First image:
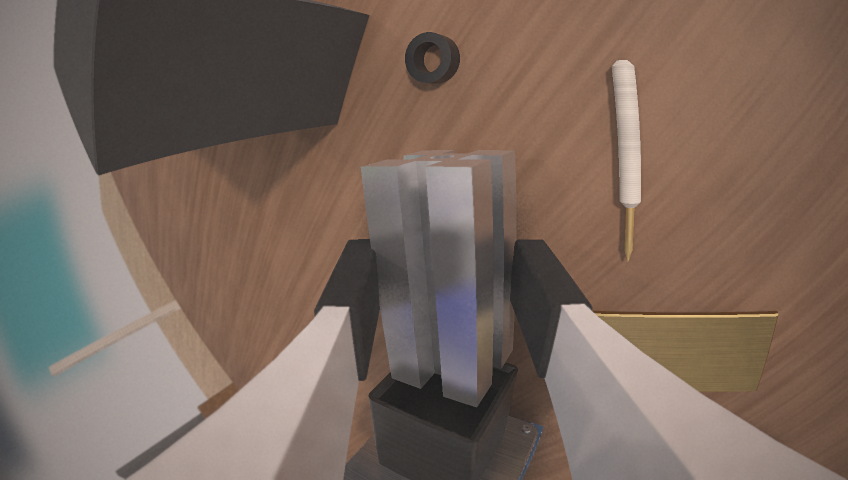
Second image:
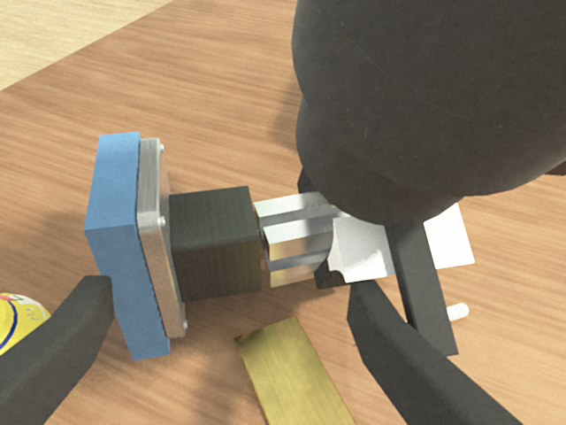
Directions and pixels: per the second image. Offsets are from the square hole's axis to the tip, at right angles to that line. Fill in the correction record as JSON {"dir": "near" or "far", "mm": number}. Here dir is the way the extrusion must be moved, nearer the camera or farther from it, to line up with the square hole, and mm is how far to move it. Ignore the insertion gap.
{"dir": "near", "mm": 4.4}

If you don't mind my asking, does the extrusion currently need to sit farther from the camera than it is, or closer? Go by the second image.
closer

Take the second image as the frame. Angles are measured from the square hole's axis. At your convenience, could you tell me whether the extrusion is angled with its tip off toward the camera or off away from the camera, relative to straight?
Toward

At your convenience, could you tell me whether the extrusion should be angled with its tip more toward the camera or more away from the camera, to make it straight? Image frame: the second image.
Away

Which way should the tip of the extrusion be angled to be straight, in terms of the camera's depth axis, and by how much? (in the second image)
Away from the camera, 3.3°

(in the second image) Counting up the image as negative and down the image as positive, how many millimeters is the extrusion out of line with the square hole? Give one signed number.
+3.9 mm

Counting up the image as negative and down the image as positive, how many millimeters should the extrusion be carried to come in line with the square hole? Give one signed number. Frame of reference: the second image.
-3.9 mm

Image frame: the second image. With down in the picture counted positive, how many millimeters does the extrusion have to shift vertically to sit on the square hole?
-3.9 mm

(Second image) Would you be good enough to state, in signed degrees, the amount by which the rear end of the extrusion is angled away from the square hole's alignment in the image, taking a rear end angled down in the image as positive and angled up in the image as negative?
-3.9°

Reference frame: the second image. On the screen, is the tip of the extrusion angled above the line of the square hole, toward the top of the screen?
No

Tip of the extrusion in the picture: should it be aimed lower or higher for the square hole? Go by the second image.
higher
